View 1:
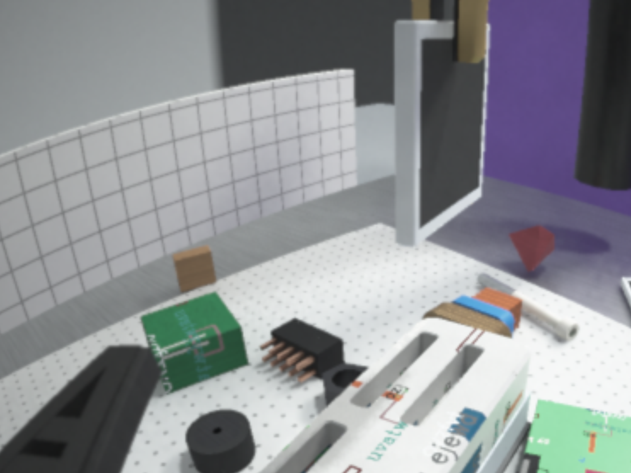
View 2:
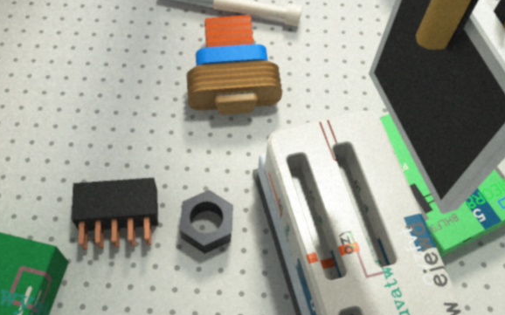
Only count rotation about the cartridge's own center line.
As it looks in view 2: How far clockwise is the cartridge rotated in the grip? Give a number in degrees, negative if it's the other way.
-18
